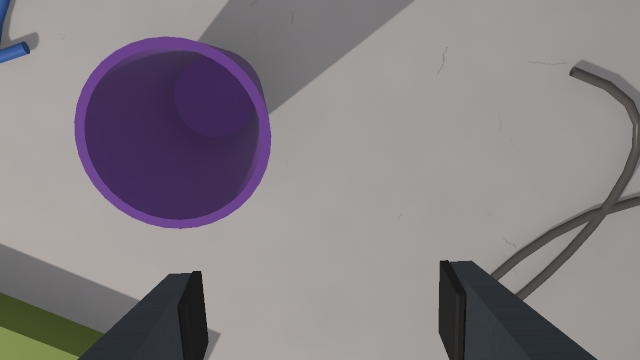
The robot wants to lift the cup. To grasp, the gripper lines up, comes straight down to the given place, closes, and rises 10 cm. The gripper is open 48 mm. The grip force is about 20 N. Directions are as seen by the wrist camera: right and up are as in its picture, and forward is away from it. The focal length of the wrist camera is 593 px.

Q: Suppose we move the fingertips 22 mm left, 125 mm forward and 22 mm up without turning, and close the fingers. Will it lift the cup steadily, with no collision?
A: No

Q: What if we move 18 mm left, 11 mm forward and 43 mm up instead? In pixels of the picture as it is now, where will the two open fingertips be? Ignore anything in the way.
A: (135, 104) and (349, 95)
